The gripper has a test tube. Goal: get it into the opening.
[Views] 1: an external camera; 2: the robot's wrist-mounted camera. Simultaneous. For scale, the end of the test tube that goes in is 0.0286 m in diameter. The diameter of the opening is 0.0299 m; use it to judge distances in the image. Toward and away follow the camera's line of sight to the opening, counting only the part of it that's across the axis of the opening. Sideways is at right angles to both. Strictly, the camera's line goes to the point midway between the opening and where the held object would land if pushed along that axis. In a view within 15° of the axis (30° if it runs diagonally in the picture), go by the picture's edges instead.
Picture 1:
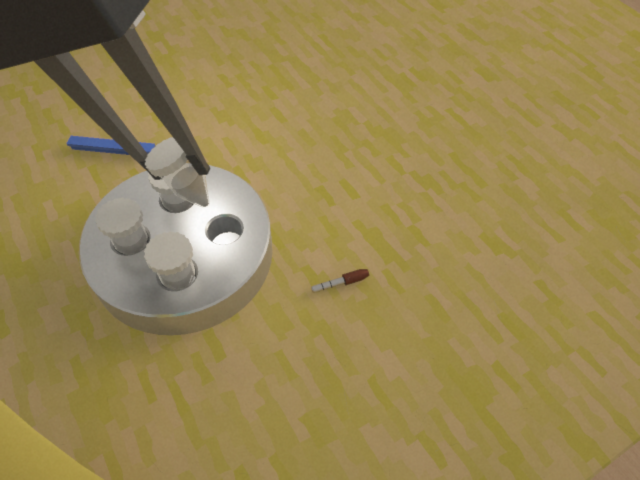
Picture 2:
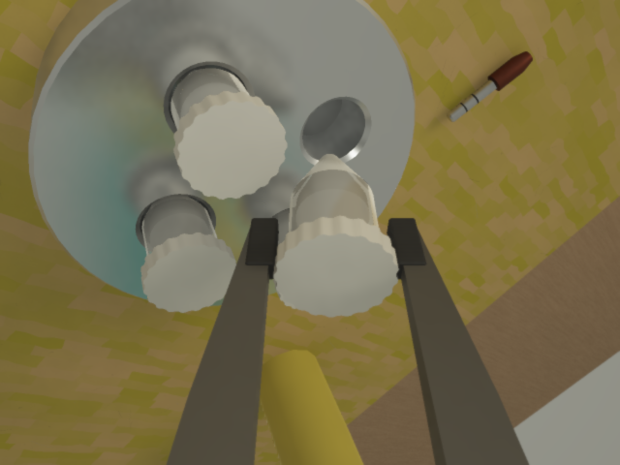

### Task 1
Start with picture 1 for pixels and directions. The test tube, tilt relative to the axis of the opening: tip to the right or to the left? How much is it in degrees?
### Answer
19° right

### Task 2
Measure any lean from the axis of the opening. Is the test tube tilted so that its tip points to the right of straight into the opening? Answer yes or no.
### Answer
yes

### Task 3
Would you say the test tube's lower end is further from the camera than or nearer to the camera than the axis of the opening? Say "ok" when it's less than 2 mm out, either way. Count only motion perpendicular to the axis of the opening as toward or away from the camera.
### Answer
further

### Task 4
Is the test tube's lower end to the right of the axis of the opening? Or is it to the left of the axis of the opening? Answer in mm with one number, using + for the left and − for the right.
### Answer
10

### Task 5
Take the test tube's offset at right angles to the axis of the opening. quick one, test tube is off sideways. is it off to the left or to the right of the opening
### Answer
to the left

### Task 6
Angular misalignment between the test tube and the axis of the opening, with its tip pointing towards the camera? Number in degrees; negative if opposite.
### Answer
11

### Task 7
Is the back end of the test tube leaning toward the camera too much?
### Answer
No

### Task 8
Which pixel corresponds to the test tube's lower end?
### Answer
(206, 205)

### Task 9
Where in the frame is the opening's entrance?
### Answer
(224, 228)

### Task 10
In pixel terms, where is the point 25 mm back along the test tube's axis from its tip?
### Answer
(190, 184)

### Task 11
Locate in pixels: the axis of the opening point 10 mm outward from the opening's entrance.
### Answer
(222, 221)

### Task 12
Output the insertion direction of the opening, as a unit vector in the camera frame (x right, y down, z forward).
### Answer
[-0.01, 0.56, 0.83]

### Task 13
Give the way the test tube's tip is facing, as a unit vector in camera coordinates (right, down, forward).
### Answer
[0.35, 0.60, 0.72]

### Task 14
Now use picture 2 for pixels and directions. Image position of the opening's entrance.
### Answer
(336, 133)

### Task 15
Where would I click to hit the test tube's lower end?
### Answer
(329, 161)

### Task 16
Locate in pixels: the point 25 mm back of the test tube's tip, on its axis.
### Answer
(331, 202)

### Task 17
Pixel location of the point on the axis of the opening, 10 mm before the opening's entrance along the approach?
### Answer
(346, 145)

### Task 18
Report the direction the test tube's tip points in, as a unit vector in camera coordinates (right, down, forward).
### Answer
[0.00, -0.68, 0.74]

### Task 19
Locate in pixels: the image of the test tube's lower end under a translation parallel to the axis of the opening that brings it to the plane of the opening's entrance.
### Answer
(306, 131)

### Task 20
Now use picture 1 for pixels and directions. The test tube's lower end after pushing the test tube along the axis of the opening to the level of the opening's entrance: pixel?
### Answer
(210, 222)

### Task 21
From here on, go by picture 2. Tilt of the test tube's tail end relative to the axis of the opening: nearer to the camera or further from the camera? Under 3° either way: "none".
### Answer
nearer

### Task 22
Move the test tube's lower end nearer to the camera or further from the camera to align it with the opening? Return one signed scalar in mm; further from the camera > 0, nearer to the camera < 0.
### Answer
11
